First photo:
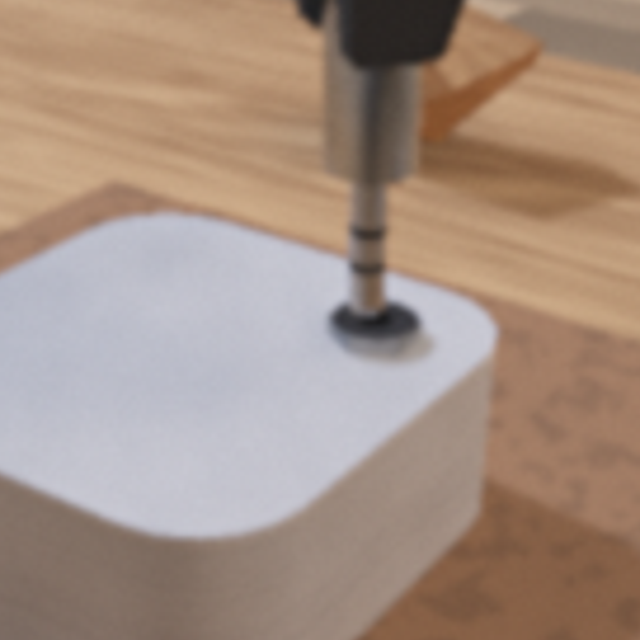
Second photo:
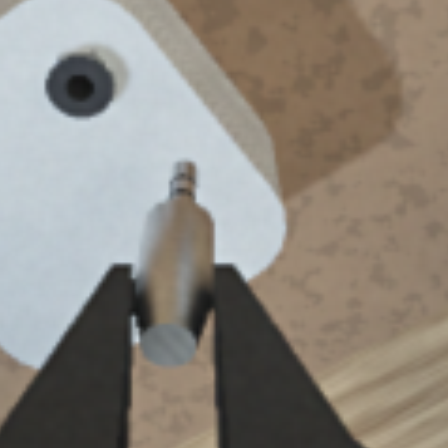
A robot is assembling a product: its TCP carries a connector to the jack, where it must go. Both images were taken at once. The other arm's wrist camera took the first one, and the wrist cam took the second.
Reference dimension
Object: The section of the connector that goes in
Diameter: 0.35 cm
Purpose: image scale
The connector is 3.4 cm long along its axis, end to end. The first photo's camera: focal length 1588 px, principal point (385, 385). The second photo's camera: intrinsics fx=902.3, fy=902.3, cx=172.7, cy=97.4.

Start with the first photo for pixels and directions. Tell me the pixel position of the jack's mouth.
(375, 318)

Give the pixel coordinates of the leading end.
(366, 308)

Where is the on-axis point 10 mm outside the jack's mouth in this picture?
(379, 233)

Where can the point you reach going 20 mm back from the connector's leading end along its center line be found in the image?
(371, 104)

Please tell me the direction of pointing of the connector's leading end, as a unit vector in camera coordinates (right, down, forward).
[-0.03, 0.89, 0.46]

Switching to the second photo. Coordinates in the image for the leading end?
(184, 169)

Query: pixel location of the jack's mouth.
(80, 87)

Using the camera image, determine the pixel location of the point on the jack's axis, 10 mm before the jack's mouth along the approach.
(71, 121)

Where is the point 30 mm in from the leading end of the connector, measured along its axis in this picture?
(170, 317)

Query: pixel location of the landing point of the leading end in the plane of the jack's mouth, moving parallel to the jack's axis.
(185, 134)

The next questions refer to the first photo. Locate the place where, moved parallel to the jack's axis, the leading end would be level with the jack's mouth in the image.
(362, 396)

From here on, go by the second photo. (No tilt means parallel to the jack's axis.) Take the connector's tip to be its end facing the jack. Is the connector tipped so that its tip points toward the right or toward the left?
Its tip points toward the right.

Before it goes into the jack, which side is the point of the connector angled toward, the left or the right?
It's angled toward the right.

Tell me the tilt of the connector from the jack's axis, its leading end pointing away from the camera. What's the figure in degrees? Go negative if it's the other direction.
0

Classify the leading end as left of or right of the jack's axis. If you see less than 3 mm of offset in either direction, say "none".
Right

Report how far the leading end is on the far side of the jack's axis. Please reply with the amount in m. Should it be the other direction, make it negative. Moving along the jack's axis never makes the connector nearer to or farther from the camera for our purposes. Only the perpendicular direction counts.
0.005

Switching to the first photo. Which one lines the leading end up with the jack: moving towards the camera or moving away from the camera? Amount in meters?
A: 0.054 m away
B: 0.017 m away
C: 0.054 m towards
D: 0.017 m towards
B
